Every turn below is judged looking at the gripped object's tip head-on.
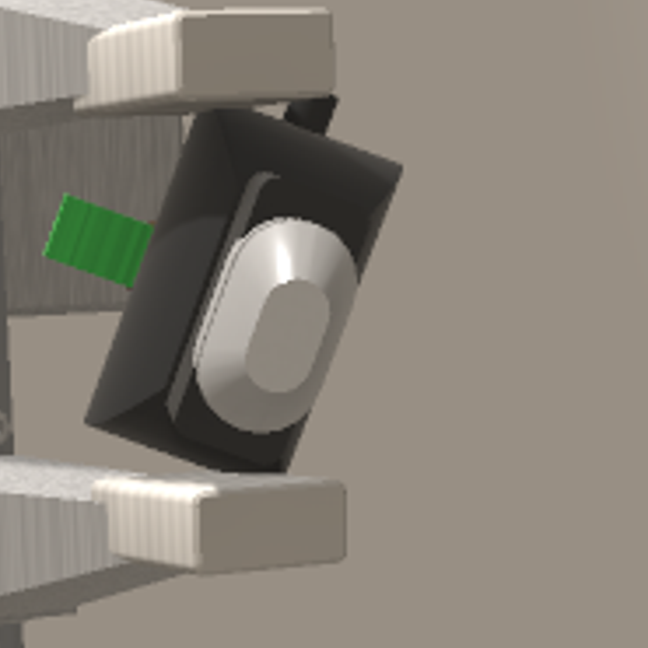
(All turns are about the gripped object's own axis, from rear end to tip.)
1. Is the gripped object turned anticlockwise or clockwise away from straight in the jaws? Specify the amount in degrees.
23° clockwise

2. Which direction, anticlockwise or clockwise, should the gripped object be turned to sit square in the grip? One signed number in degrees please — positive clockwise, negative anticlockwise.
-23
